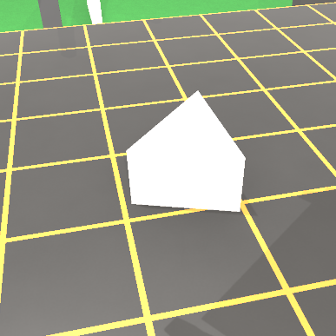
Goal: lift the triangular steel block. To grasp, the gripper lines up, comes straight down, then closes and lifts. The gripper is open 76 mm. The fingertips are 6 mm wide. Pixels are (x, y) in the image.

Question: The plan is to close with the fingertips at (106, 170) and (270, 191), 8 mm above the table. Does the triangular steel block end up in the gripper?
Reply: Yes
